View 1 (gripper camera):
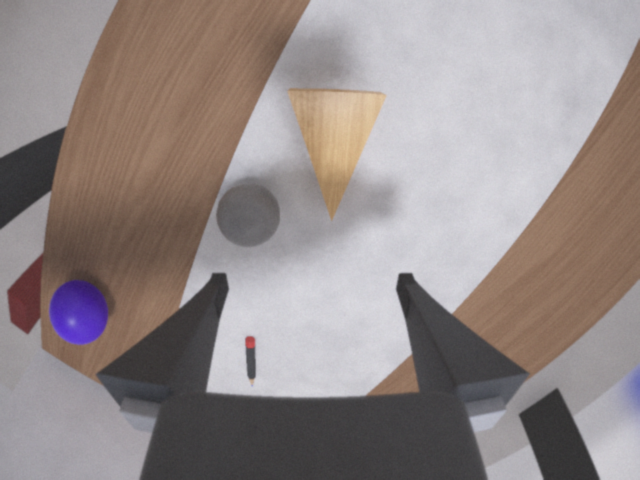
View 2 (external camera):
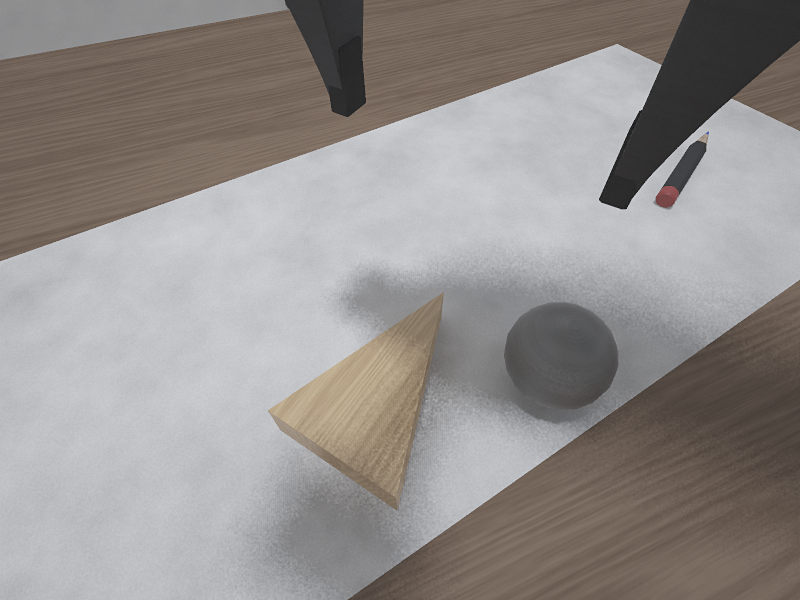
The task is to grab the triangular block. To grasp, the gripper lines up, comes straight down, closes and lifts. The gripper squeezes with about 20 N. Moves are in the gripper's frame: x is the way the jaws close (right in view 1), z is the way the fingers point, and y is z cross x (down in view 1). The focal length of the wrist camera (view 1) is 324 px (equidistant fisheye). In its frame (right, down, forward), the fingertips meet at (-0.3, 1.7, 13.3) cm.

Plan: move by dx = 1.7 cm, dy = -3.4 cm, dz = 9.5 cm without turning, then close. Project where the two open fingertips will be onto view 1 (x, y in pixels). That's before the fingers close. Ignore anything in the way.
(283, 141) and (395, 143)

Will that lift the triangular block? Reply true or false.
false
